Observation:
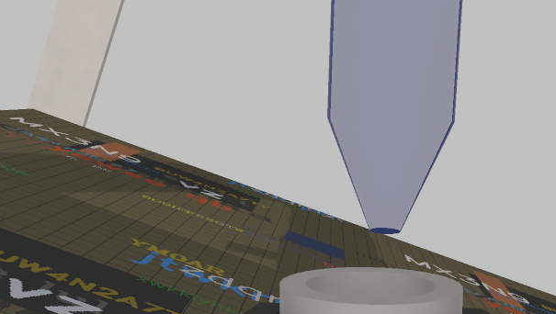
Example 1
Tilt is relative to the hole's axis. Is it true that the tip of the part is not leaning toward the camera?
Yes

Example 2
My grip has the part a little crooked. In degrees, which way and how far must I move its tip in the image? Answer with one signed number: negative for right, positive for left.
-2°

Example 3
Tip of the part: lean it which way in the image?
Right

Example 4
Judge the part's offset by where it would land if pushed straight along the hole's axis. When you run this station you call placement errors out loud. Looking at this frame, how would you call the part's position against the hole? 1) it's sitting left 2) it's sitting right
2
